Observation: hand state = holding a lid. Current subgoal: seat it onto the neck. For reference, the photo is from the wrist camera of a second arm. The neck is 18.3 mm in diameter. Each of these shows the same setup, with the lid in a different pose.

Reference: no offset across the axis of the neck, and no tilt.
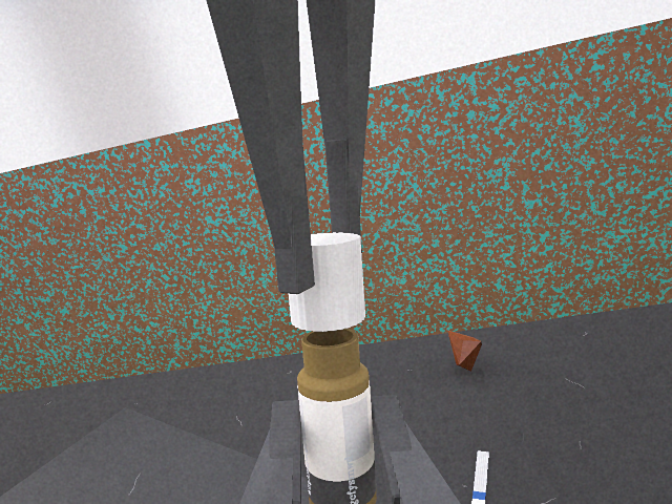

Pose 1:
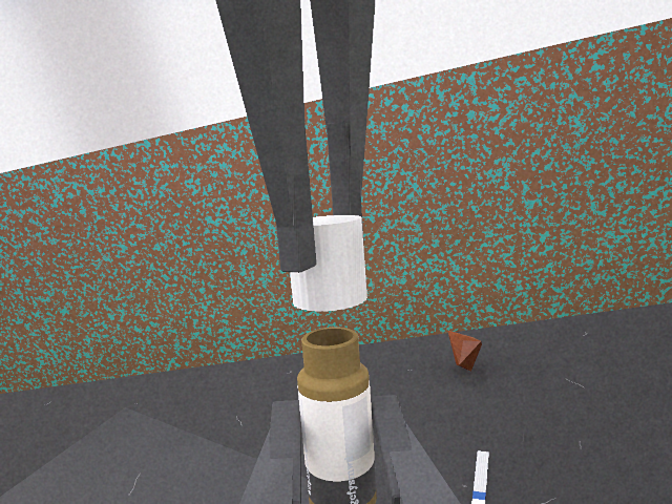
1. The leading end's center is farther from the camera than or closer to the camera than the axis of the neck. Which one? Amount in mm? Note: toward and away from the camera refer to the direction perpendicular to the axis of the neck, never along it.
2 mm farther
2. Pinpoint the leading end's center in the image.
[330, 299]
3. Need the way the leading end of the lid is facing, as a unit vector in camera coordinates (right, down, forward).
[0.08, 0.98, 0.18]
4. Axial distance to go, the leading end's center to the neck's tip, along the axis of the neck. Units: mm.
12 mm

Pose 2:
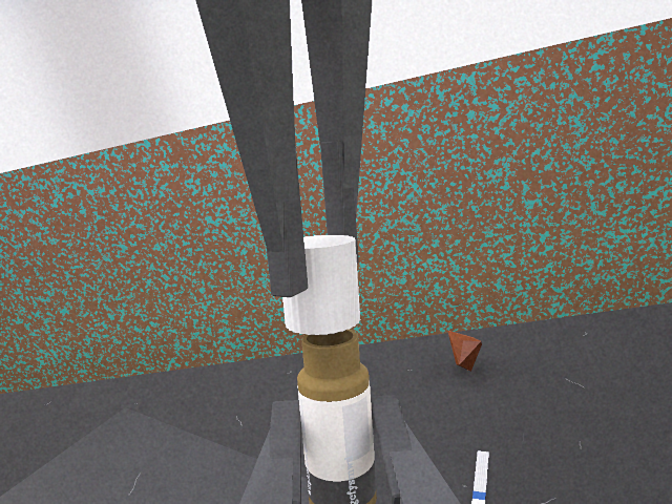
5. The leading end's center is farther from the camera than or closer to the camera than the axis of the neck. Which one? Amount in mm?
1 mm closer
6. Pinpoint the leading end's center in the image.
[322, 321]
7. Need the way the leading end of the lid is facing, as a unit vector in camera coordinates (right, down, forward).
[0.07, 0.98, 0.19]
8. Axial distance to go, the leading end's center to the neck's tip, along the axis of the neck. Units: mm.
6 mm

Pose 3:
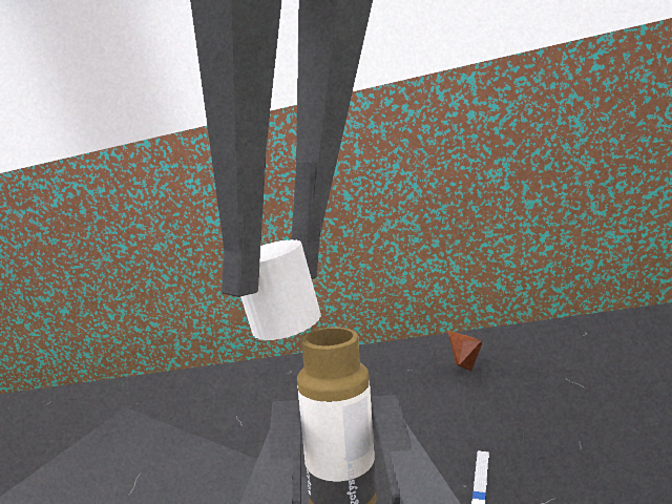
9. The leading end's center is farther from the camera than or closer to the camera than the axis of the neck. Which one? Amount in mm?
9 mm farther
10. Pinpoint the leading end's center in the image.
[286, 323]
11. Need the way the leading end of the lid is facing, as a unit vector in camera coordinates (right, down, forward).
[0.24, 0.94, 0.25]
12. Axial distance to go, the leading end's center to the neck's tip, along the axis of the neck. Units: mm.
3 mm

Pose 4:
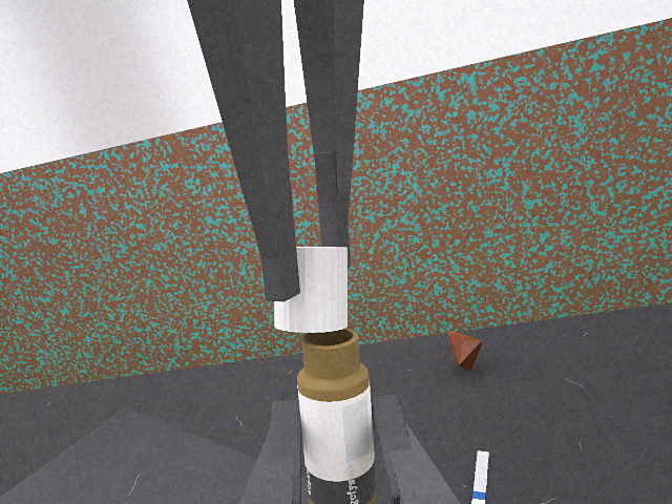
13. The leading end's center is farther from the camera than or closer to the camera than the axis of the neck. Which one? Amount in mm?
3 mm farther
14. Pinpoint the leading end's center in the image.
[311, 325]
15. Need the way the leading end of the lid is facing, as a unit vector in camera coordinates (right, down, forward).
[0.00, 1.00, 0.03]
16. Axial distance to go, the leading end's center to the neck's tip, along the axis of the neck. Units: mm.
3 mm

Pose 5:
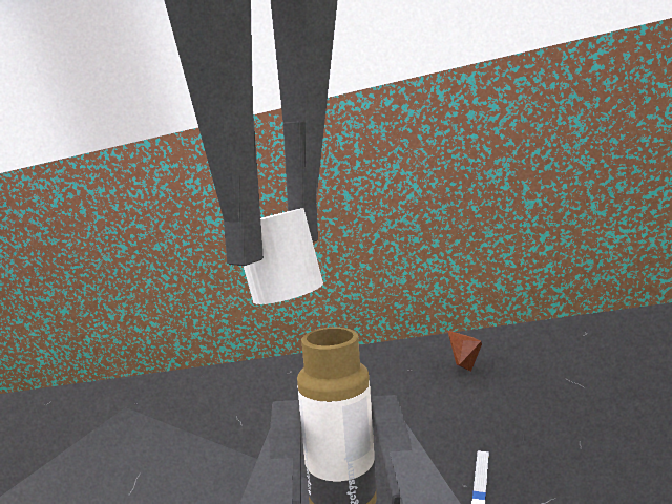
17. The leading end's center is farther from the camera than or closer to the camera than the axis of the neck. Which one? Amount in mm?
8 mm farther
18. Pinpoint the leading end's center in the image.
[288, 292]
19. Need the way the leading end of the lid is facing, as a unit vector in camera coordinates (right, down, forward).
[0.25, 0.96, 0.13]
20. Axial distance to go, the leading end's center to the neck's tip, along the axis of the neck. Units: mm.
14 mm

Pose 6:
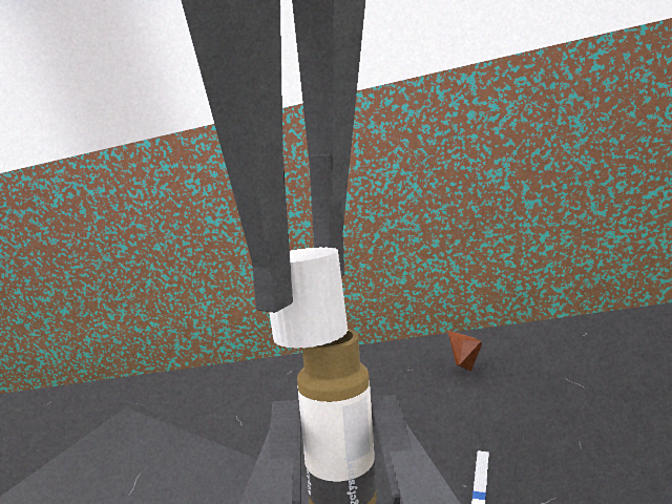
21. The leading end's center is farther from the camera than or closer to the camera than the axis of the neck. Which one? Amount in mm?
1 mm closer
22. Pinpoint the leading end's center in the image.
[310, 333]
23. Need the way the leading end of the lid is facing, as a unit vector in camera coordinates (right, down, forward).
[0.13, 0.98, 0.16]
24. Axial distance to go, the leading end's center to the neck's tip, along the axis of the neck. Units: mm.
2 mm

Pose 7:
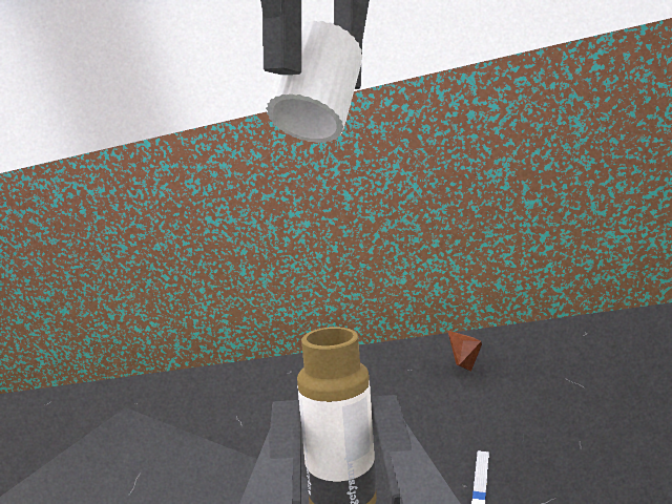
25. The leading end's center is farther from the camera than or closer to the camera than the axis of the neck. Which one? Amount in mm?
1 mm farther
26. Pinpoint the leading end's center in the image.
[304, 120]
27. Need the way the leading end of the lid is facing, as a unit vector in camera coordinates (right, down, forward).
[-0.24, 0.93, -0.29]
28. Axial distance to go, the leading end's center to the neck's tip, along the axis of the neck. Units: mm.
68 mm
